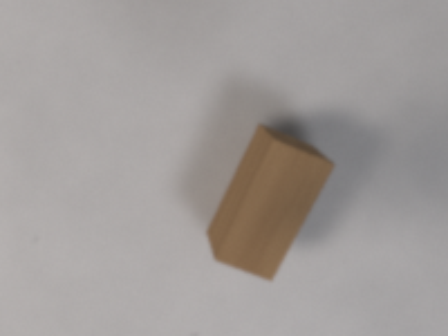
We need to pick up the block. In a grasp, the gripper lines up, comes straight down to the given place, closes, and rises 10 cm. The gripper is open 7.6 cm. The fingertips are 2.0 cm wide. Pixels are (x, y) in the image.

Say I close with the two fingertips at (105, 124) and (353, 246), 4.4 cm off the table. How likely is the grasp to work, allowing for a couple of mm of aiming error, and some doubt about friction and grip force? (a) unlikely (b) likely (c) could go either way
a
